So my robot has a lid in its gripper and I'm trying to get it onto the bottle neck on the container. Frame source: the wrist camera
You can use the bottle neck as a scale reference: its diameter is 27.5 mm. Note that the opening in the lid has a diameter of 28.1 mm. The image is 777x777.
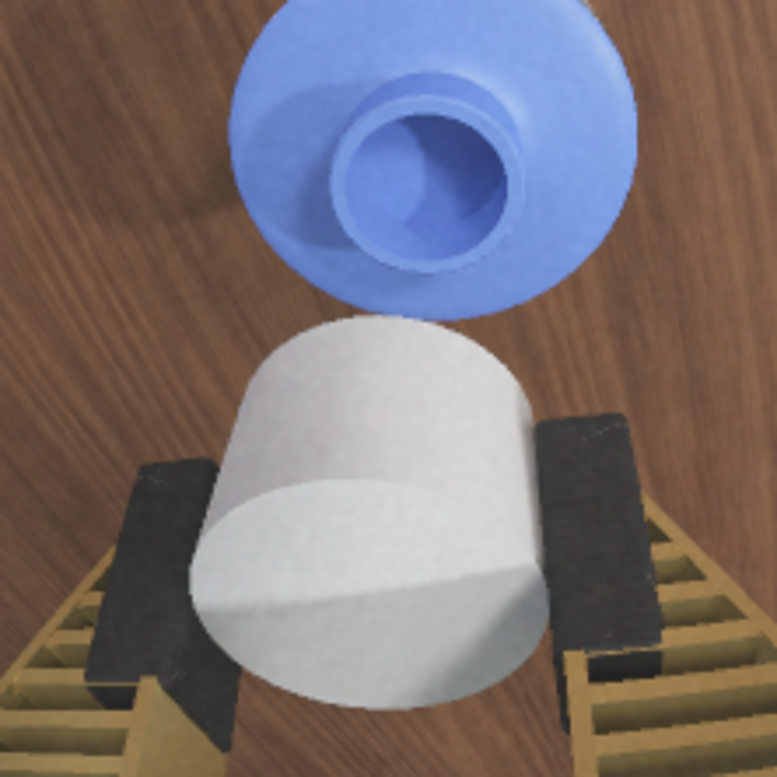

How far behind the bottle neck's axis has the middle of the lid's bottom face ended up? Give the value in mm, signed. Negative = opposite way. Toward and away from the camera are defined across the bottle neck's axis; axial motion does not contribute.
9.3

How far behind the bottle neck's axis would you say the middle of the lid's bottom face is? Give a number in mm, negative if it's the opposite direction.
9.3

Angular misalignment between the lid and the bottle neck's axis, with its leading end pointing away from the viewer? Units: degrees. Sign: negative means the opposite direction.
0

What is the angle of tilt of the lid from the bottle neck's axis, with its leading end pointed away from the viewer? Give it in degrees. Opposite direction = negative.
0

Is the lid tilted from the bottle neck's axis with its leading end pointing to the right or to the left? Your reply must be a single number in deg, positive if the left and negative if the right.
0
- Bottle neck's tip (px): (426, 190)
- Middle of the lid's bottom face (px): (386, 441)
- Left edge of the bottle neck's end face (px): (331, 179)
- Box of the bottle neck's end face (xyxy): [331, 100, 521, 272]
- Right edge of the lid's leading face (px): (532, 457)
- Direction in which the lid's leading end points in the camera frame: [-0.03, -0.67, 0.74]
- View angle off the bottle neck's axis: 24 degrees
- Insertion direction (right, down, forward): [-0.03, -0.67, 0.74]
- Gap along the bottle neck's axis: 42.9 mm
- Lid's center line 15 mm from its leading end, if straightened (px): (374, 548)
